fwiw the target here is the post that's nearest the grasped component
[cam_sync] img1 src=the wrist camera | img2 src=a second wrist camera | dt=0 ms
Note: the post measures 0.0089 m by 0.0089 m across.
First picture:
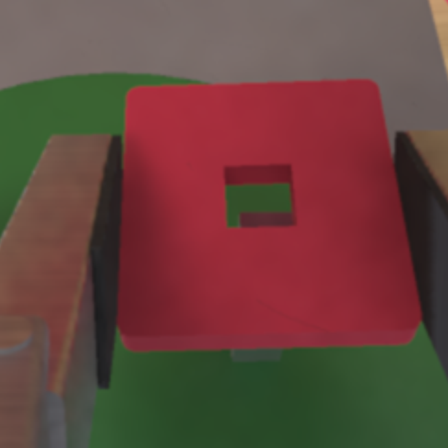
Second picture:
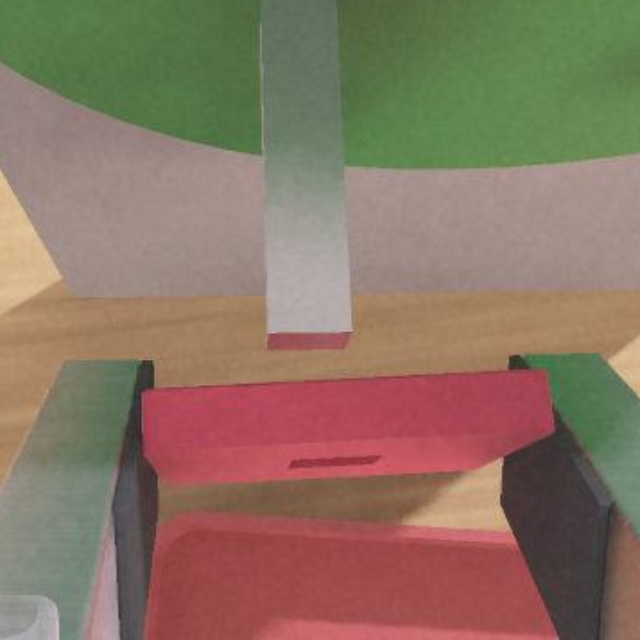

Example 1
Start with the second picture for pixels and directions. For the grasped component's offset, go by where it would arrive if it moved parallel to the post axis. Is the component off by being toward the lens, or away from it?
Away from the lens, 1 mm.

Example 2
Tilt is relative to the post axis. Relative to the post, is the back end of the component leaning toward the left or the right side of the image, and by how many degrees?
Toward the right side, 2 degrees

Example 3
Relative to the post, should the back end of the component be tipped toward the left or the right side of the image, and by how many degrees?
Toward the left side, 2 degrees

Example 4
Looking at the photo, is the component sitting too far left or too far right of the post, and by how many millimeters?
Too far right, 2 mm

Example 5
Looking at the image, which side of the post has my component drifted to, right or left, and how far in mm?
Right, 2 mm

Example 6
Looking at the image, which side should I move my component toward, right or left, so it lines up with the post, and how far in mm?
Left, 2 mm
